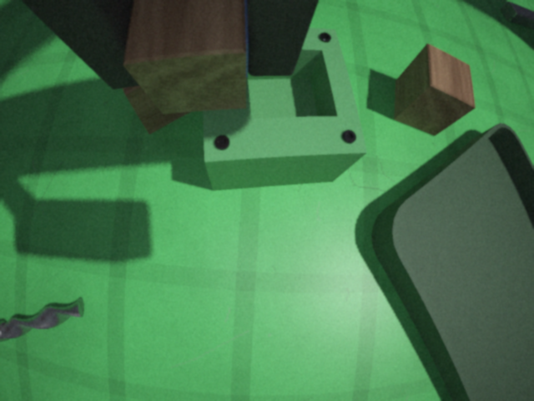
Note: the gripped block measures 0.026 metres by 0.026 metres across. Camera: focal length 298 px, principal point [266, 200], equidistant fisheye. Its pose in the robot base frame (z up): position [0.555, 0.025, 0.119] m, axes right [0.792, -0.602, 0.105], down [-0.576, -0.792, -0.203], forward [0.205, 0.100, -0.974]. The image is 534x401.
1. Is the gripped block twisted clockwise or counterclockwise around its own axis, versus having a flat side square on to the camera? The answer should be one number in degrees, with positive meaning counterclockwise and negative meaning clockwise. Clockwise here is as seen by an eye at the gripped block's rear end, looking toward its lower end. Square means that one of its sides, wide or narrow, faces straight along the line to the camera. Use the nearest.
-14.8
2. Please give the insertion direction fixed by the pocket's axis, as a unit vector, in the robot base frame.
[0.00, 0.00, -1.00]
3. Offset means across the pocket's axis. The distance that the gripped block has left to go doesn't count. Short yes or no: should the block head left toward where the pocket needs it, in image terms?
No
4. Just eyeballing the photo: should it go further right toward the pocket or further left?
It should go further right.
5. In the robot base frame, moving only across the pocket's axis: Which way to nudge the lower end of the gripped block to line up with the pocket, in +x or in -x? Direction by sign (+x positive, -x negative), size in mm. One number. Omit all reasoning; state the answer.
23.1
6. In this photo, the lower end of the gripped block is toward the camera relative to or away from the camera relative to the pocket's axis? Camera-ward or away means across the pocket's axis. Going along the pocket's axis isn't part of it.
toward
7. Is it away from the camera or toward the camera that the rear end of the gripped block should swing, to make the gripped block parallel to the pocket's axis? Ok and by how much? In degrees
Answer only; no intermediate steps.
away, 9.5°
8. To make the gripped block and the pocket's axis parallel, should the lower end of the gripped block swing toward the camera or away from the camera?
toward
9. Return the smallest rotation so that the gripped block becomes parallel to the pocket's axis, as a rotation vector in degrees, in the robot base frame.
[-6, 7, 0]
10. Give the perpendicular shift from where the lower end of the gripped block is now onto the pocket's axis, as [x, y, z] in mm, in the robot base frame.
[23.1, -16.4, 0.0]
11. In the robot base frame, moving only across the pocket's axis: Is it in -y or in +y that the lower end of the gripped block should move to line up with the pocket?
-y
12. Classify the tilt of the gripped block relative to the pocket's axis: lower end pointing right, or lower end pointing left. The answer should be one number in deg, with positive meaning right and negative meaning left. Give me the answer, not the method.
1.7
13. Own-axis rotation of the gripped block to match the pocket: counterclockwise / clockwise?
counterclockwise
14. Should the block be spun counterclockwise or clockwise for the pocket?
Counterclockwise
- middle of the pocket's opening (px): [290, 80]
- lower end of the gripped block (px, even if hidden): [204, 74]
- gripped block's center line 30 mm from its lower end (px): [188, 20]
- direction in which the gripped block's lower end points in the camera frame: [-0.07, 0.04, 1.00]
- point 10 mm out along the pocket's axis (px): [295, 62]
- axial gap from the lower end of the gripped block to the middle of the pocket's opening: 2.7 mm
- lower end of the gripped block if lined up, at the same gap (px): [291, 75]
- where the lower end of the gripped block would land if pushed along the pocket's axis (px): [205, 79]
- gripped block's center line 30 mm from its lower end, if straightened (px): [196, 5]
